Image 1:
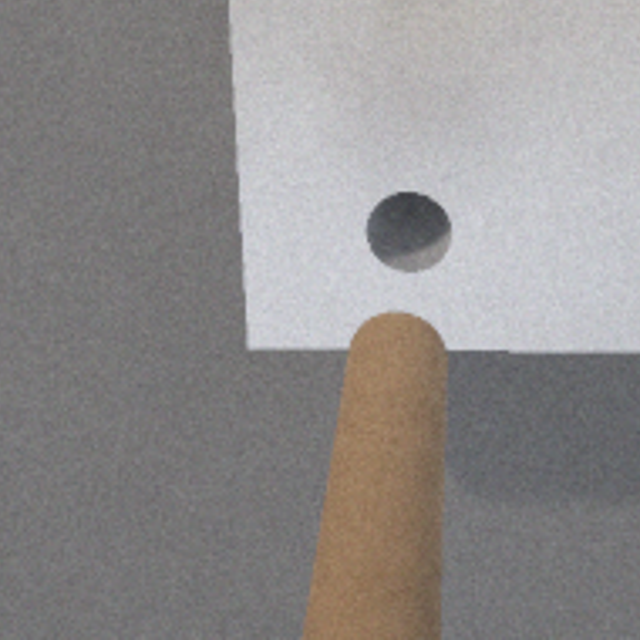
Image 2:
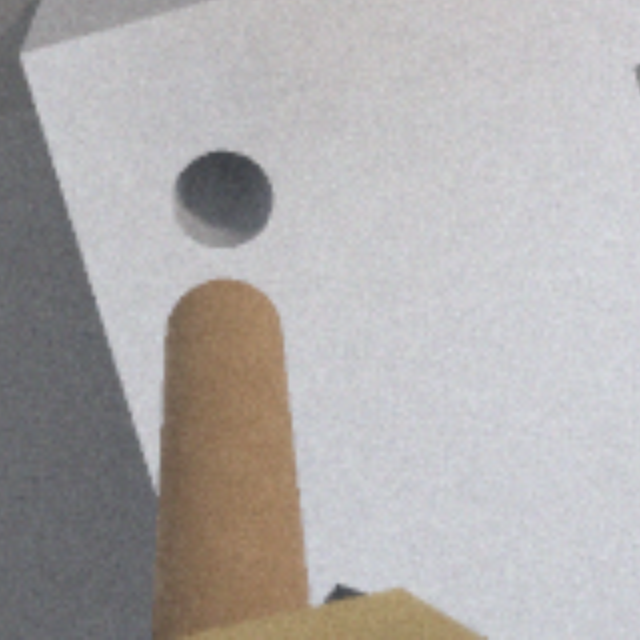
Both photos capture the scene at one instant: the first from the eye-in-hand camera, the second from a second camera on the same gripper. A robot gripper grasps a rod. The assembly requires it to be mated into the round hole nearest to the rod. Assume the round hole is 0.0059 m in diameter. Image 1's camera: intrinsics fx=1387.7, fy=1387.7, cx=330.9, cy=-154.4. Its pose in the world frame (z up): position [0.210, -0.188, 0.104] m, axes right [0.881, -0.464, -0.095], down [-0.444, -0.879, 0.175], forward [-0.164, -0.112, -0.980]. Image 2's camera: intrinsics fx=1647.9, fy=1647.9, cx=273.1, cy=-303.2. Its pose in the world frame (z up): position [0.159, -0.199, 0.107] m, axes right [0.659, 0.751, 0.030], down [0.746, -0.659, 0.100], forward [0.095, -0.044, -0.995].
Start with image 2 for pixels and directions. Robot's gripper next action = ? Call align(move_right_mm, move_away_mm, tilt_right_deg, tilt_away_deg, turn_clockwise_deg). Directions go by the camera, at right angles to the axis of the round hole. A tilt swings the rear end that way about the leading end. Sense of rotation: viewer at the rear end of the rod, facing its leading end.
align(-0.1, 0.0, -1, 0, 0)
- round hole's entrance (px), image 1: [408, 232]
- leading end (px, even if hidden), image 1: [398, 353]
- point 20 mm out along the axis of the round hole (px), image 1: [394, 399]
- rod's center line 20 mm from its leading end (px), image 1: [375, 596]
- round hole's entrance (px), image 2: [222, 199]
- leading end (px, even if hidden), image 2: [223, 330]
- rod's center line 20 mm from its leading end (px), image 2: [231, 595]
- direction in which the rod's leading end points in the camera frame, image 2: [-0.04, -0.10, 0.99]
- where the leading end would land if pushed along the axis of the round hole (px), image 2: [223, 199]
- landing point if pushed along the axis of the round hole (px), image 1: [409, 231]
